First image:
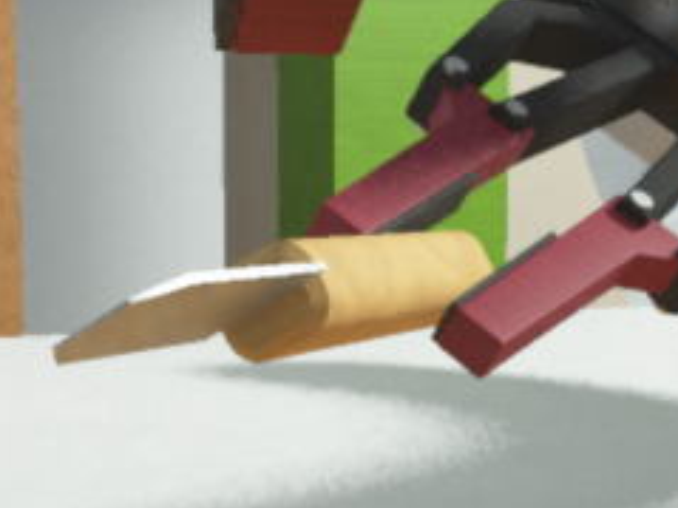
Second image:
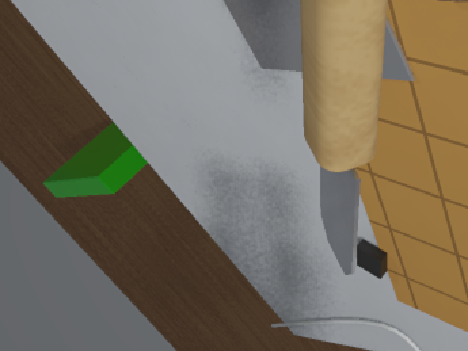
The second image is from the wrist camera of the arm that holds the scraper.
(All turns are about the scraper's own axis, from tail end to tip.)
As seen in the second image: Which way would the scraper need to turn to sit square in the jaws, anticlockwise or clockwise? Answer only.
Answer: clockwise
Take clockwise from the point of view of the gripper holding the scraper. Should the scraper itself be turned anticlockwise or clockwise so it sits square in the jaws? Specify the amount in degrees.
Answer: 24° clockwise
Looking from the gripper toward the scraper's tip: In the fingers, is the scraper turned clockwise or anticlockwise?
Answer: anticlockwise
